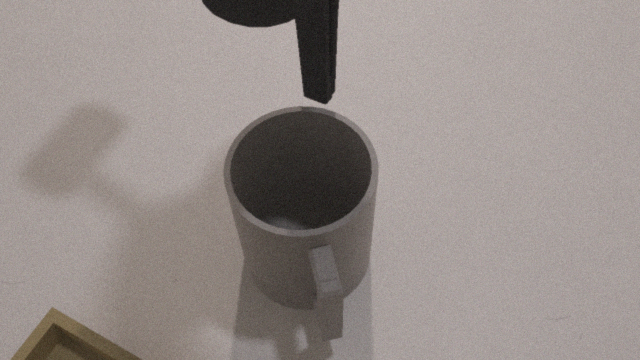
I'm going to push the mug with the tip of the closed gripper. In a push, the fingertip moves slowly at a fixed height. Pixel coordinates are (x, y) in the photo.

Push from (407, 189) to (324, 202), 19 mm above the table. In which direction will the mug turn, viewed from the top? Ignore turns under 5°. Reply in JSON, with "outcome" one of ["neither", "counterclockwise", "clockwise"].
{"outcome": "counterclockwise"}
